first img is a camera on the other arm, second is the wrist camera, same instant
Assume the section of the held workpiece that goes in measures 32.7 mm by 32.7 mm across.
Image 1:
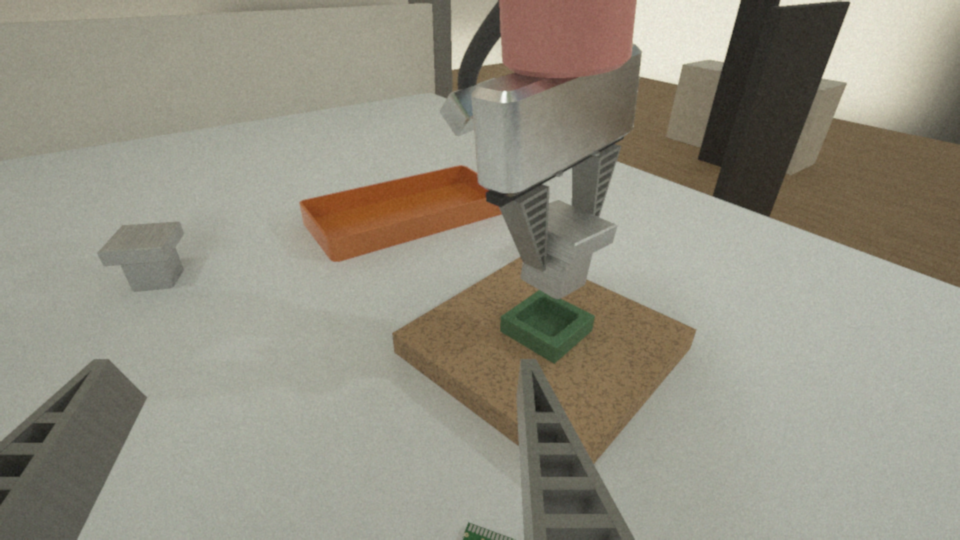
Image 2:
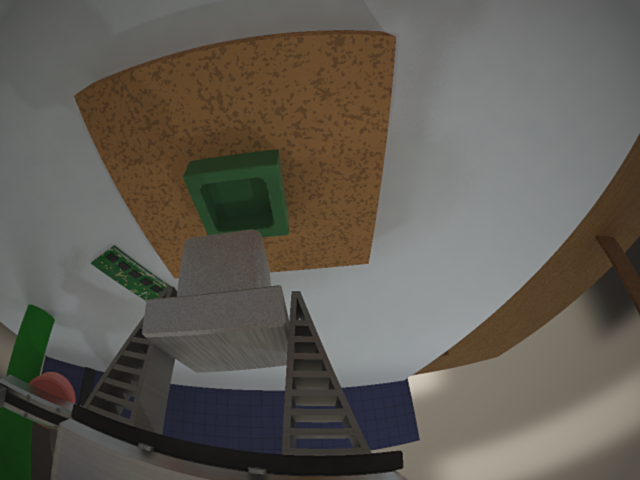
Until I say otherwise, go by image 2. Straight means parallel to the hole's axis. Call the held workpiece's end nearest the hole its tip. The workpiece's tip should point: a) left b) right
b
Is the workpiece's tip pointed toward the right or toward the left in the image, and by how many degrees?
Toward the left, 5°
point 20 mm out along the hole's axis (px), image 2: (232, 236)
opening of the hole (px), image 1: (546, 315)
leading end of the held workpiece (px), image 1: (552, 280)
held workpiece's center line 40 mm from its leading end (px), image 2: (229, 346)
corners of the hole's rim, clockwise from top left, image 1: (513, 315), (542, 295), (580, 314), (552, 337)
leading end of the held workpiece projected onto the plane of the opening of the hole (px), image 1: (548, 317)
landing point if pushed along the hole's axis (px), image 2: (237, 210)
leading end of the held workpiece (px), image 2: (229, 258)
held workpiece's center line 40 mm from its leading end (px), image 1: (564, 224)
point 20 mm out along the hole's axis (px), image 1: (549, 291)
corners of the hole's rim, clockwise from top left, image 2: (197, 185), (264, 177), (274, 227), (216, 232)
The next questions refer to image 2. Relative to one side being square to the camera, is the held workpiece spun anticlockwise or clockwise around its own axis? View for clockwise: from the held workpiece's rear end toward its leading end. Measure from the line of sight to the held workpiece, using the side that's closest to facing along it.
anticlockwise
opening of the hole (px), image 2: (237, 207)
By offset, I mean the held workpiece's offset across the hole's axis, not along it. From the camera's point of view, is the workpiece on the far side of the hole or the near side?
The far side
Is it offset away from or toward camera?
Away
